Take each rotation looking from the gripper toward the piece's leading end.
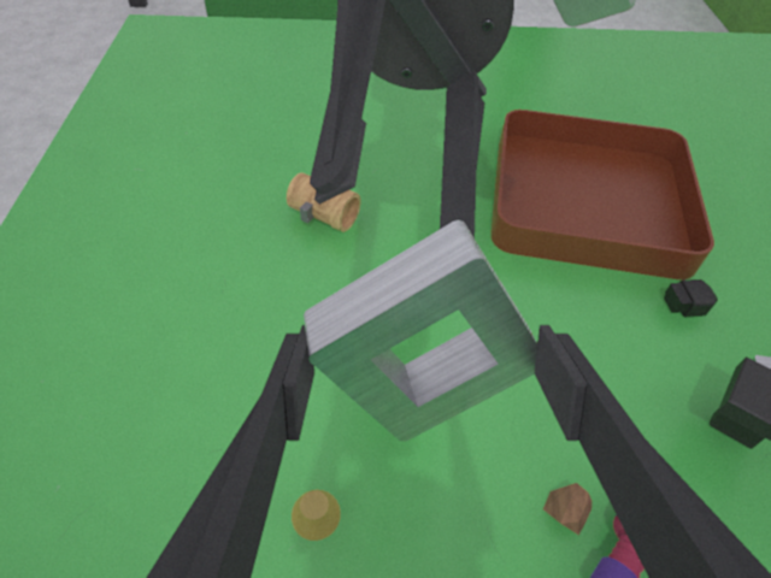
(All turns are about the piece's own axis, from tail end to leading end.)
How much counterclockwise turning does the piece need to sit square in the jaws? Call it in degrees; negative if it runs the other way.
-31
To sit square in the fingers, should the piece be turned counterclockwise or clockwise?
clockwise
